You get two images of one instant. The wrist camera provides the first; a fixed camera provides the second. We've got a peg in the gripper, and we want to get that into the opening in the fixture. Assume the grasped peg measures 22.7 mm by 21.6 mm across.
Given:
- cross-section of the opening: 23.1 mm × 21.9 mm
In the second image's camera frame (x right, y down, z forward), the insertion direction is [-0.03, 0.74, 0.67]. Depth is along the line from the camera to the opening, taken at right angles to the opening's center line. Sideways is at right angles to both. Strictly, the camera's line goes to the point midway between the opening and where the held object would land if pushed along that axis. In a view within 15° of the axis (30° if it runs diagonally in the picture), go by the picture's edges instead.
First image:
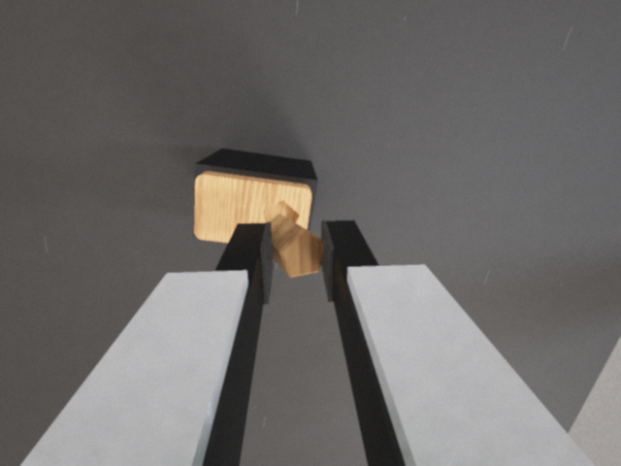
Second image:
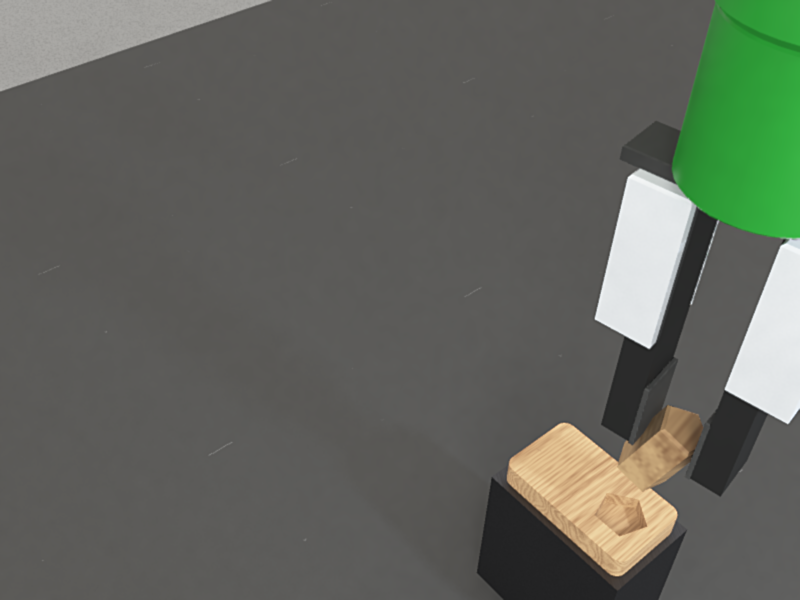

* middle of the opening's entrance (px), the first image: (280, 218)
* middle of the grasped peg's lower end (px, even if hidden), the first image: (279, 234)
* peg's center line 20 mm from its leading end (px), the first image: (292, 245)
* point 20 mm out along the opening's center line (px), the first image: (279, 229)
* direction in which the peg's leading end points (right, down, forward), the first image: [-0.38, -0.26, 0.89]
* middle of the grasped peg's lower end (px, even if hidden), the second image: (639, 467)
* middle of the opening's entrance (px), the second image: (621, 513)
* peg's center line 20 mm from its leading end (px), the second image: (665, 446)
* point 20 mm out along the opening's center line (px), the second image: (630, 486)
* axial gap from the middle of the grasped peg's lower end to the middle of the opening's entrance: 32 mm
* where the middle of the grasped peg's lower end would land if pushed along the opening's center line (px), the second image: (624, 512)
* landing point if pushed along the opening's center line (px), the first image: (281, 215)
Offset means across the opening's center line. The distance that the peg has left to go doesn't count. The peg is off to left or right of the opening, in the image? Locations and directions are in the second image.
Right
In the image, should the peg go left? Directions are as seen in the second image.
Yes
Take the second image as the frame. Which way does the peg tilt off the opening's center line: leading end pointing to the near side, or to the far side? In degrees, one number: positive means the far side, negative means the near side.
2
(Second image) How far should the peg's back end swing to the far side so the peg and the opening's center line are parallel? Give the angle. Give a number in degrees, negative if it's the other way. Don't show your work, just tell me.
2
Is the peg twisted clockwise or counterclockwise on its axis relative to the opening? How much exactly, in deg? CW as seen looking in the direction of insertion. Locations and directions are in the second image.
9 deg counterclockwise
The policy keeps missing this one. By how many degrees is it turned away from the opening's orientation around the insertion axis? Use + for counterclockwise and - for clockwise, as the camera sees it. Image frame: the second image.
9°
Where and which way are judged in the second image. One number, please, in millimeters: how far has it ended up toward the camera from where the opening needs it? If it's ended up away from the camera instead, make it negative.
-1 mm
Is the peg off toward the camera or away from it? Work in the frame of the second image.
away
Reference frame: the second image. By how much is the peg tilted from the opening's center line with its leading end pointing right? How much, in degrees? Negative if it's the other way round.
-21
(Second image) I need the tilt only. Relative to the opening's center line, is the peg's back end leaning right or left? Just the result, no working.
right
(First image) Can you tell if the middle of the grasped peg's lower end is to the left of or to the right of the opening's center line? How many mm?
0 mm
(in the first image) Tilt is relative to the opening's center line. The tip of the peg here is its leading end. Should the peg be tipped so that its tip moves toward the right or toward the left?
Its tip should move toward the right.
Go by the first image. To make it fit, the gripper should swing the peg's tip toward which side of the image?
Right
